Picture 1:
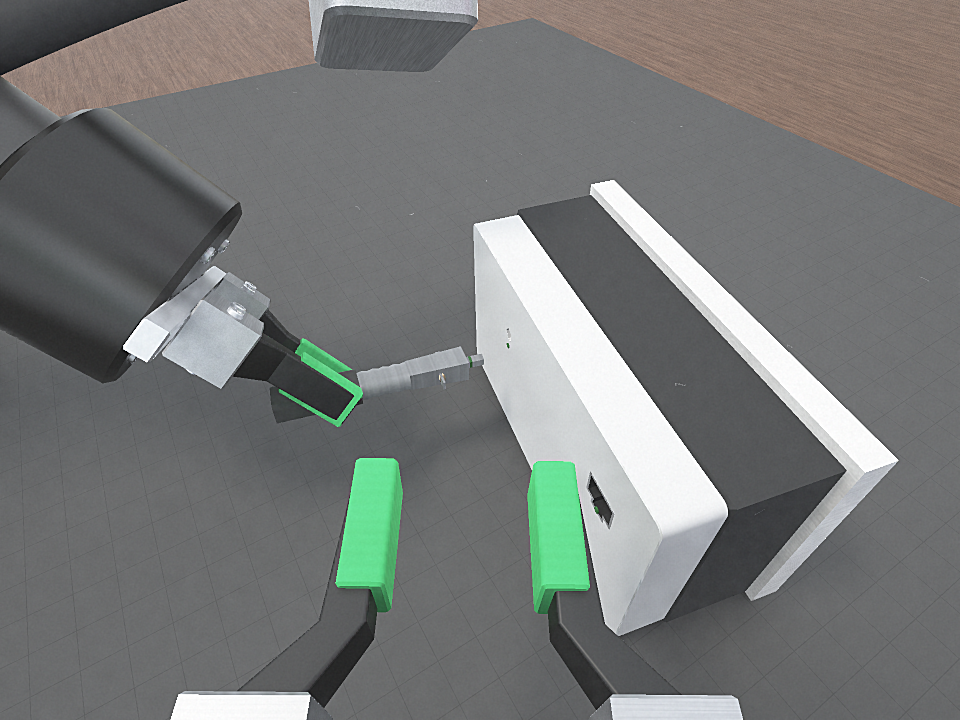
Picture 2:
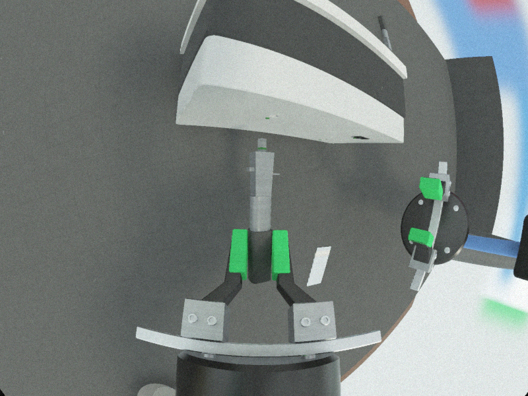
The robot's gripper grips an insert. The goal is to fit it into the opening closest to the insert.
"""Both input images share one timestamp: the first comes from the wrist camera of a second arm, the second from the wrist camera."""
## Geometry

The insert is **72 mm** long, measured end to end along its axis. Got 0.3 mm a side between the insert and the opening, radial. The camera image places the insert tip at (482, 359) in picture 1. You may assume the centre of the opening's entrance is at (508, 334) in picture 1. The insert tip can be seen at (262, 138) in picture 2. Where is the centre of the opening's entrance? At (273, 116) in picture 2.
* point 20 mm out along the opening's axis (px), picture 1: (454, 348)
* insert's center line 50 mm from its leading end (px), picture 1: (342, 390)
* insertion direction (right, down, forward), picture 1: [0.95, -0.25, 0.21]
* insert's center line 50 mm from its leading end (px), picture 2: (259, 240)
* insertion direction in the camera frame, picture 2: [0.05, -0.99, -0.15]
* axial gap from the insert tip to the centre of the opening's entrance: 9.9 mm
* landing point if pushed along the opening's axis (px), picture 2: (263, 119)
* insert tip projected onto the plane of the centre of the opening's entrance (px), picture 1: (508, 352)

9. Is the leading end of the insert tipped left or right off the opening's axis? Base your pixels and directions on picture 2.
left

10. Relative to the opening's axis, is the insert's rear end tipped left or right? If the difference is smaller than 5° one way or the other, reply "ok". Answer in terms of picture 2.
ok

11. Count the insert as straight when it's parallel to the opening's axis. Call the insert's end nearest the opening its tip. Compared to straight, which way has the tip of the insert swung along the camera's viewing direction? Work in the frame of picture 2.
Away from the camera

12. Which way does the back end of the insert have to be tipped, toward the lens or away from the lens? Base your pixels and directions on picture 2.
Away from the lens

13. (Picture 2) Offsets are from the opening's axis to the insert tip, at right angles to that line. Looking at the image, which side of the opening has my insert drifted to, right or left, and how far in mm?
Left, 4.8 mm

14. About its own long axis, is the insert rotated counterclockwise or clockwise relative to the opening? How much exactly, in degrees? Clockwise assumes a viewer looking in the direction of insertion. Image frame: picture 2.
counterclockwise, 5°

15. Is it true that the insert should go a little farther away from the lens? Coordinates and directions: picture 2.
No

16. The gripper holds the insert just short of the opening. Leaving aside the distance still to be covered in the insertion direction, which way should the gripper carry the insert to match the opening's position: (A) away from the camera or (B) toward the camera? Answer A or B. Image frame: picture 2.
B

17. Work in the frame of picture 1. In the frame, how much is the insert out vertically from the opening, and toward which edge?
6.0 mm, toward the bottom edge
